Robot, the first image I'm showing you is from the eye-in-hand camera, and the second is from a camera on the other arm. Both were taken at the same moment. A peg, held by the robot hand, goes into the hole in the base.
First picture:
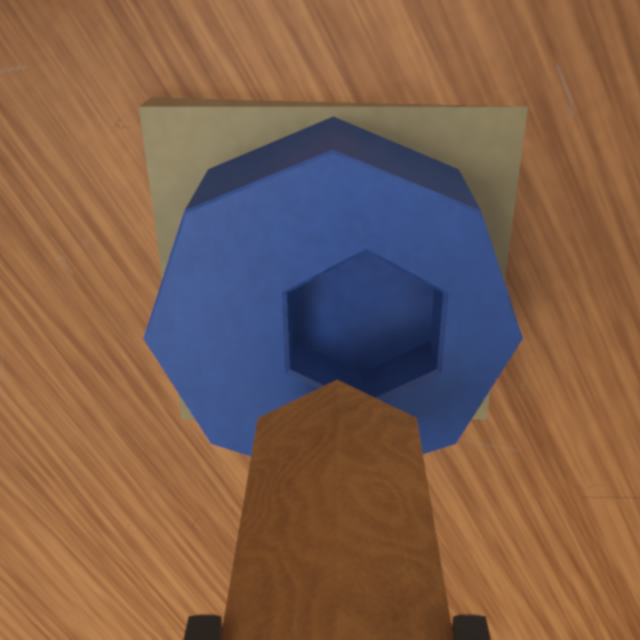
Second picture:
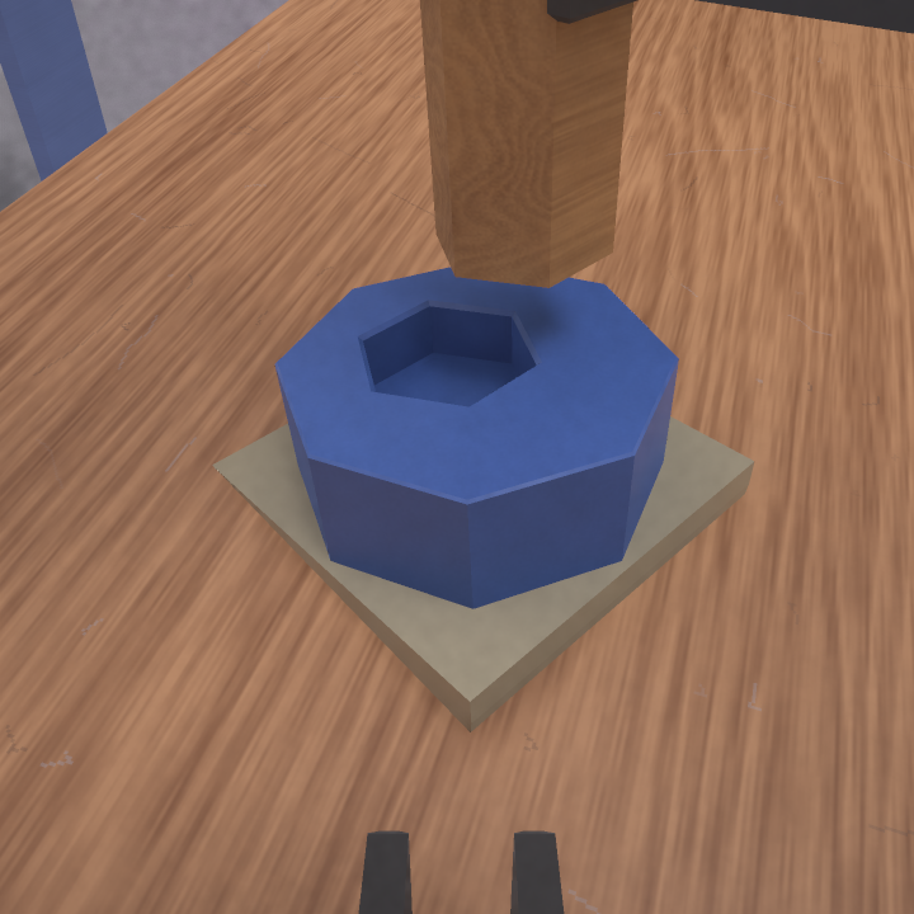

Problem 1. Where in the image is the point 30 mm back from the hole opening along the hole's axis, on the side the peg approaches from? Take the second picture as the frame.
(438, 217)

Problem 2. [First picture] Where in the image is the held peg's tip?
(337, 453)

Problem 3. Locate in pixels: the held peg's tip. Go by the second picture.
(522, 243)

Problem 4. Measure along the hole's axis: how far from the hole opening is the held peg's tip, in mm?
20.4 mm

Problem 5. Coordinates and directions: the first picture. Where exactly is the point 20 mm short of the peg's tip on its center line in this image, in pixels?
(337, 526)

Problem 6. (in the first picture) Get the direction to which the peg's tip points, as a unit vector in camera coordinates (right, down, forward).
[0.00, -0.48, 0.88]

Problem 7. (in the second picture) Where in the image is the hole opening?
(447, 348)

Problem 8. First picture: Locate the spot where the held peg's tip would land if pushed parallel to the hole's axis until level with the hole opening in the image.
(337, 396)

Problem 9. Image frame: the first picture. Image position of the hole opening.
(364, 334)

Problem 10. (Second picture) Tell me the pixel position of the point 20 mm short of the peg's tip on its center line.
(522, 145)

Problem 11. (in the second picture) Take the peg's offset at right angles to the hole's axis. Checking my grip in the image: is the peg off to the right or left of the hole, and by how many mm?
Right, 16.2 mm

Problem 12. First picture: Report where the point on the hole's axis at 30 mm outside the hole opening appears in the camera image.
(370, 417)

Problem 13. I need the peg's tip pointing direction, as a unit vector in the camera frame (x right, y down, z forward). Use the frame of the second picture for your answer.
[0.04, 0.75, 0.66]

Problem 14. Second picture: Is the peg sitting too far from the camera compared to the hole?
Yes

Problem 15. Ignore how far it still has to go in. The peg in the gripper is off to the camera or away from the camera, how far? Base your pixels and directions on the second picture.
Away from the camera, 6.9 mm.

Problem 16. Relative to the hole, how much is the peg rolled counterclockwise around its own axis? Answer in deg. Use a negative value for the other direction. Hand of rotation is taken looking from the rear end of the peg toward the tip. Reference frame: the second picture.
0

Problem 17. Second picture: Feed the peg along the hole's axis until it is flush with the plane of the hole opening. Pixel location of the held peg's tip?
(521, 328)
